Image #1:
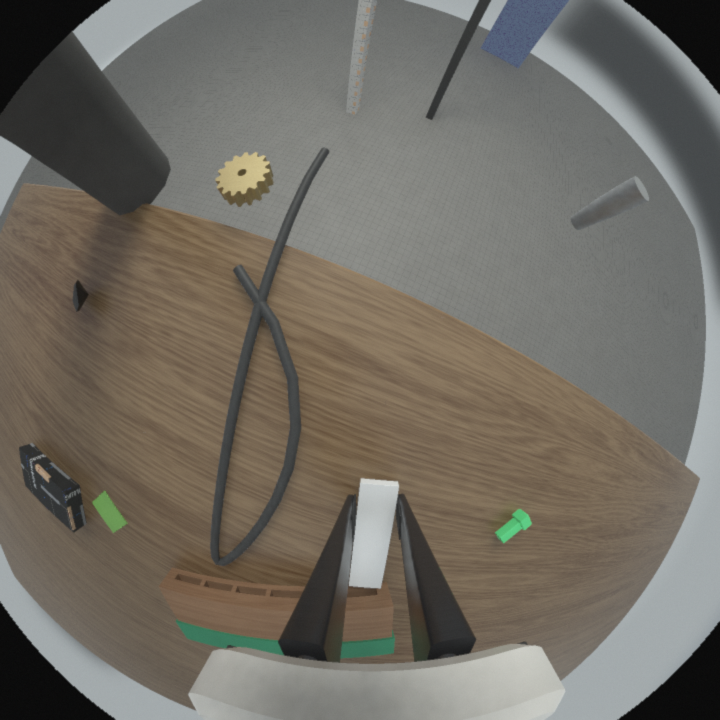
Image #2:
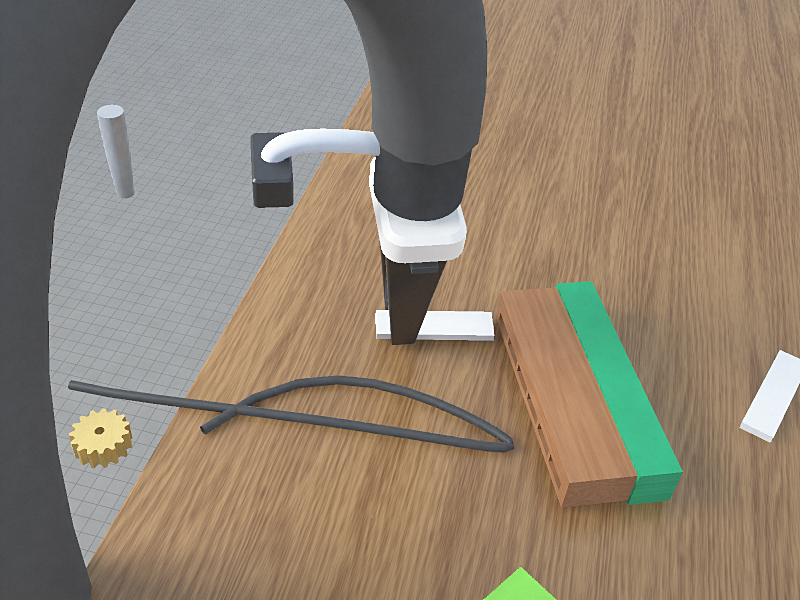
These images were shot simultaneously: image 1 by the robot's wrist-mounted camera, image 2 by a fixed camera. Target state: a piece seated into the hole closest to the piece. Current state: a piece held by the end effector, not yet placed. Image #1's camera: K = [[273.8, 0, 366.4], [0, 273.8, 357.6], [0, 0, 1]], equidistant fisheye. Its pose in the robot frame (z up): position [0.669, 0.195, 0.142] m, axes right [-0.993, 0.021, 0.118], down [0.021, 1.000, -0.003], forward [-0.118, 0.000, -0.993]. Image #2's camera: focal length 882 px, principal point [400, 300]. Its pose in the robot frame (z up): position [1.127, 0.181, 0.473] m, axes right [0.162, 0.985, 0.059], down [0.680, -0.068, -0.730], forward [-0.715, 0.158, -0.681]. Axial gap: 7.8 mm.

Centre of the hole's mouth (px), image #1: [360, 593]
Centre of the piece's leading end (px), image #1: [364, 584]
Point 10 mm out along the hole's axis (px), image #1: [360, 585]
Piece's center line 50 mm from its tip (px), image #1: [372, 535]
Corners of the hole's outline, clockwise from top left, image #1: [344, 590], [376, 588], [377, 595], [344, 597]
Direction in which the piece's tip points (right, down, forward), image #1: [-0.10, 0.99, -0.01]
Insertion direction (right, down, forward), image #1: [0.02, 1.00, 0.00]
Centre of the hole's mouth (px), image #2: [503, 326]
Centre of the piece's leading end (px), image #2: [492, 326]
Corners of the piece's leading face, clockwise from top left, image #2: [491, 311], [494, 335], [493, 340], [490, 317]
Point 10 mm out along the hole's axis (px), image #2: [491, 327]
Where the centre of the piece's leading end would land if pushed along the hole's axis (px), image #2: [502, 325]
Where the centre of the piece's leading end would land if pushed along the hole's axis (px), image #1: [365, 590]

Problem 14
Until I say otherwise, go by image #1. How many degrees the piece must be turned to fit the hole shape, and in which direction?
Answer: 8° counterclockwise

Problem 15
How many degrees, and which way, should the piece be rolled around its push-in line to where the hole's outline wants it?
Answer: 8° counterclockwise.

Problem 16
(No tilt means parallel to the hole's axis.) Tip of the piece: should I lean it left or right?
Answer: Right.

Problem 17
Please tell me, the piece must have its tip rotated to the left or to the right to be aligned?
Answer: To the right.

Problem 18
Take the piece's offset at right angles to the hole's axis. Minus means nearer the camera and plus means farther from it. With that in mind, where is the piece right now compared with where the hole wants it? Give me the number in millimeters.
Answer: +2.5 mm

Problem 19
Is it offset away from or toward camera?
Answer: Away

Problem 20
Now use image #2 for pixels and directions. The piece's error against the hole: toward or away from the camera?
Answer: Away

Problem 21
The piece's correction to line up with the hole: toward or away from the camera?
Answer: Toward
